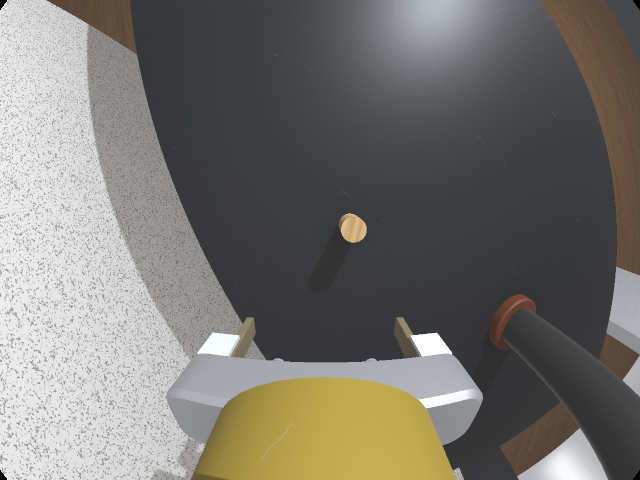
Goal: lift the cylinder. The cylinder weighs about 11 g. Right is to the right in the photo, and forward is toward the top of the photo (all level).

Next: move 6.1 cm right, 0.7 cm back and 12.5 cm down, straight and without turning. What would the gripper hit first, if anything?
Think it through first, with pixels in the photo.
Path of the gripper's tip: (324, 327) to (382, 271)
Height above the table: 14.9 cm to 2.5 cm
Nothing is in the way.
Answer: Nothing
